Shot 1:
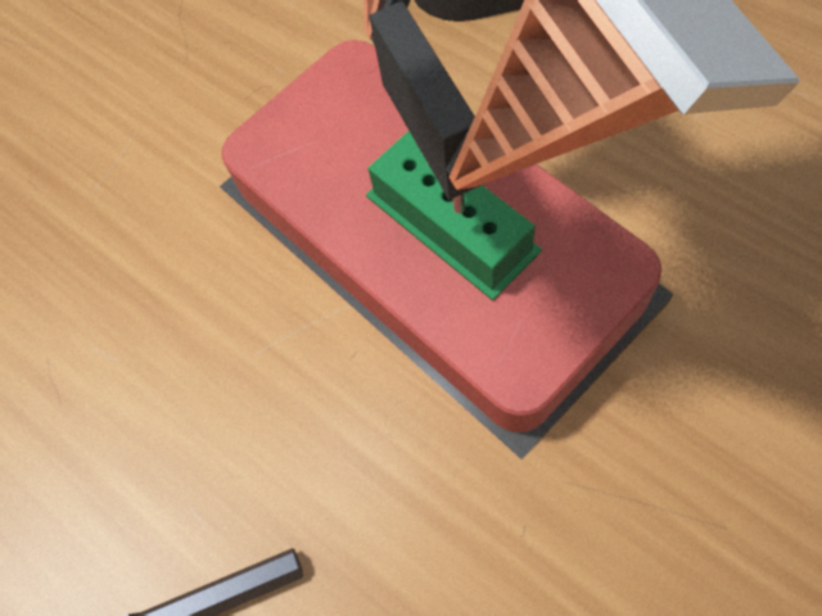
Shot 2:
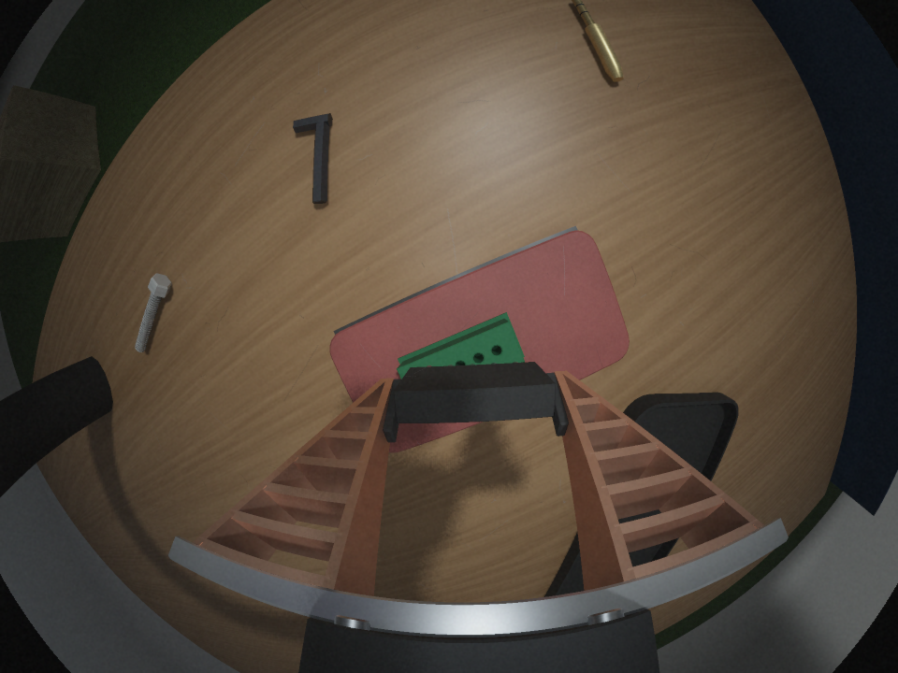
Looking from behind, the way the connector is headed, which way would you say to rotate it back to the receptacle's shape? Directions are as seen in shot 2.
Counterclockwise.

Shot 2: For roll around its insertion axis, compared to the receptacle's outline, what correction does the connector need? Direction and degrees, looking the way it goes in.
Counterclockwise 20.6°

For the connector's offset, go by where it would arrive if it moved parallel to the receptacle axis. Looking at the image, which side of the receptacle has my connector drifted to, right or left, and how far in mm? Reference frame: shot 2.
Right, 4.6 mm

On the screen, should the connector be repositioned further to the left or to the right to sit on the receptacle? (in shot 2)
It should be repositioned further to the left.

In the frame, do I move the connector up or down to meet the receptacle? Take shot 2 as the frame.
down
